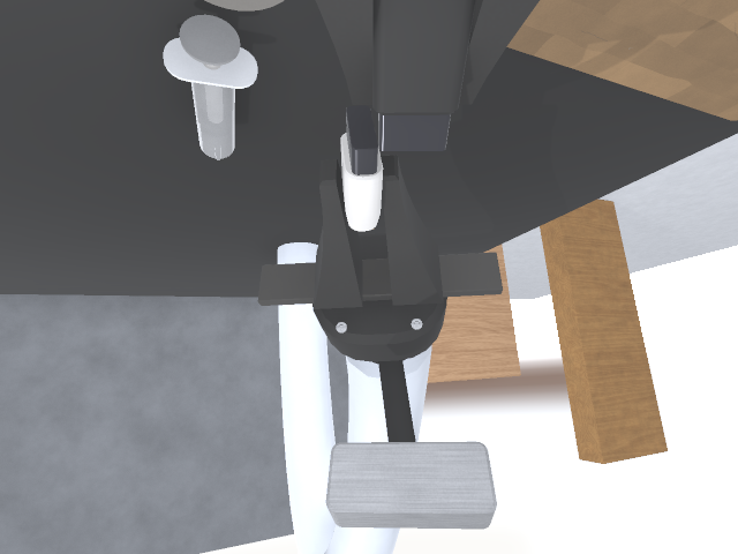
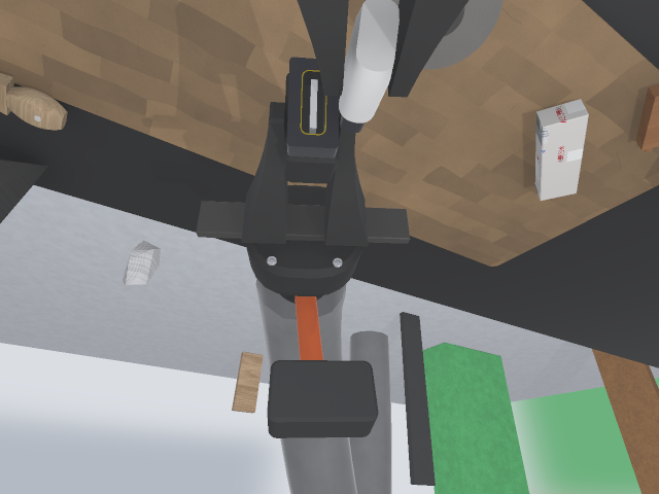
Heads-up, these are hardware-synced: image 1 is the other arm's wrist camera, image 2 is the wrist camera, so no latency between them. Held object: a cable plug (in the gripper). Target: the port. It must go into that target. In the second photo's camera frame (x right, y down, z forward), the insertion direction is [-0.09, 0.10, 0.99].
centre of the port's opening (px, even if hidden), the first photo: (409, 119)
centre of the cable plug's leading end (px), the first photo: (361, 126)
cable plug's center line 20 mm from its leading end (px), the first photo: (361, 181)
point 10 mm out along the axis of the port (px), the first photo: (407, 150)
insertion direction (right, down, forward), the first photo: [-0.01, -0.64, -0.76]
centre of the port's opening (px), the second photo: (313, 102)
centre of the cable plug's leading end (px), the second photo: (354, 102)
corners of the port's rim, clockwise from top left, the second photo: (303, 70), (326, 72), (324, 134), (301, 133)
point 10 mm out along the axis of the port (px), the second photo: (315, 86)
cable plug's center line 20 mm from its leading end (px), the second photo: (367, 64)
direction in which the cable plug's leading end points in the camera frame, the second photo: [-0.12, 0.15, 0.98]
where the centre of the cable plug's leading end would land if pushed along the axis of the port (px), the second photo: (353, 105)
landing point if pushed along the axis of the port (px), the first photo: (361, 120)
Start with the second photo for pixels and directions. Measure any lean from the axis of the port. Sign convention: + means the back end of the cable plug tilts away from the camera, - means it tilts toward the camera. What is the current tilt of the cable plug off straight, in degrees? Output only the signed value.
+3.4
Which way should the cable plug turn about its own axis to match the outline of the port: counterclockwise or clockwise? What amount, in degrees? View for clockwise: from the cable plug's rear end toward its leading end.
7.0 degrees counterclockwise
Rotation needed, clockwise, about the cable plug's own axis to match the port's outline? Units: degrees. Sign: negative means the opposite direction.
-7.0
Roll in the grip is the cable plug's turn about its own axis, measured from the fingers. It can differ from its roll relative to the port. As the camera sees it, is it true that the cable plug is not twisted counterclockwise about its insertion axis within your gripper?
Yes
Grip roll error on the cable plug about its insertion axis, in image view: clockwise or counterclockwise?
clockwise
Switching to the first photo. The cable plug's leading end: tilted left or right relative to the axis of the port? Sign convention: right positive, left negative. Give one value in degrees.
+1.9
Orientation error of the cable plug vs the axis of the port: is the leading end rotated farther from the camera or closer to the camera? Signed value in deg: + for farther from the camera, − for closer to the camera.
-3.1
